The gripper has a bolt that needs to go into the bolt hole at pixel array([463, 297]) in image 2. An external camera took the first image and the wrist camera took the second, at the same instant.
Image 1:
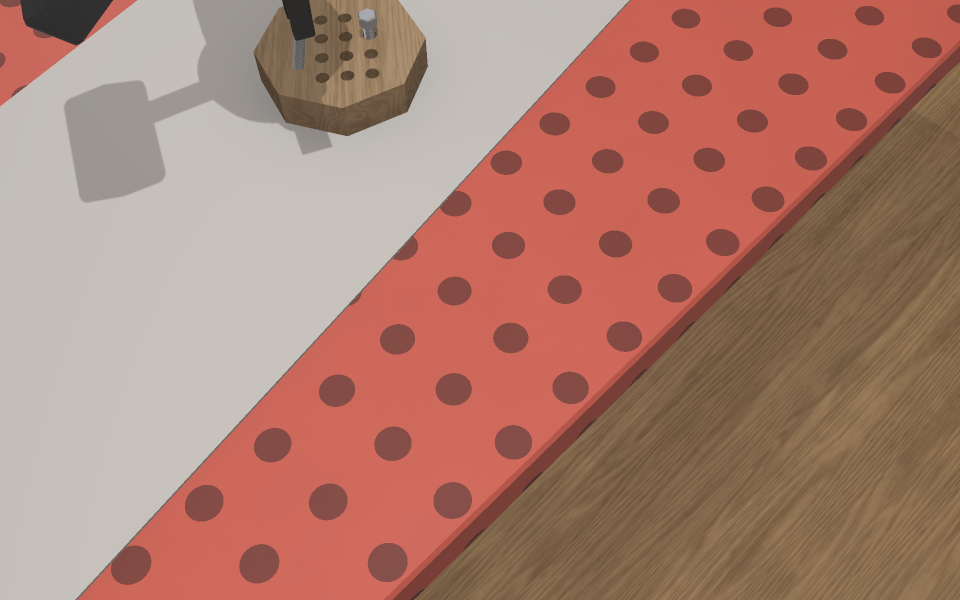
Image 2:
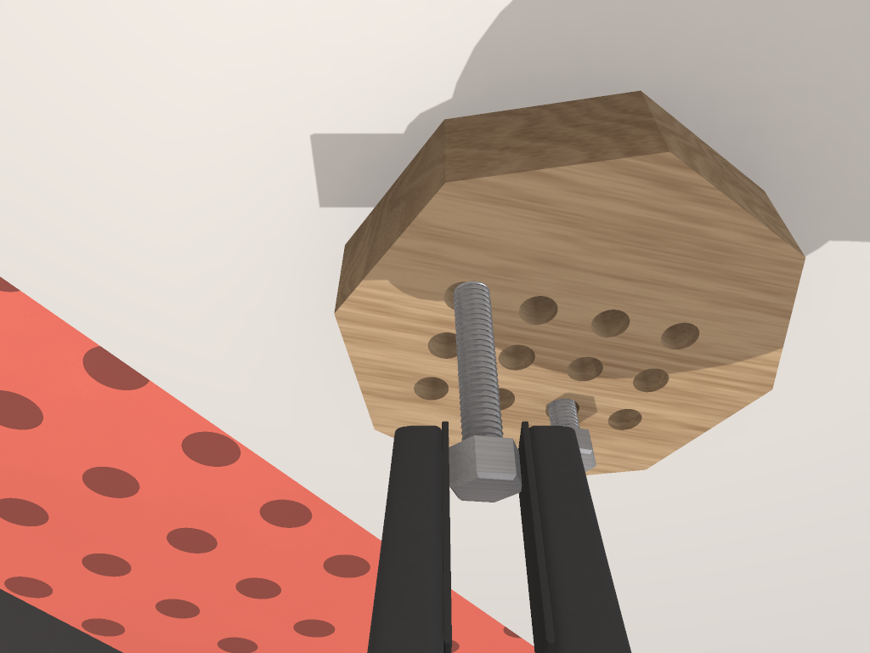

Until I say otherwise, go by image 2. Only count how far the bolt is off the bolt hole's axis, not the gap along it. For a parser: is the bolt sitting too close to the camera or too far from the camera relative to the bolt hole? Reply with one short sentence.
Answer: It is too close to the camera.
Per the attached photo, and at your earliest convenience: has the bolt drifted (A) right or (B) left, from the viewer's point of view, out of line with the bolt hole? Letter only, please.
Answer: A
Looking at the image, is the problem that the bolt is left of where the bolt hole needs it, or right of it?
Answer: It's right of it.
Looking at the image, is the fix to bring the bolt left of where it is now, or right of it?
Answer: The fix is to bring it left.
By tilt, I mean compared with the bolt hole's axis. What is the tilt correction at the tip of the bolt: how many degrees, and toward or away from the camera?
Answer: 12° away from the camera
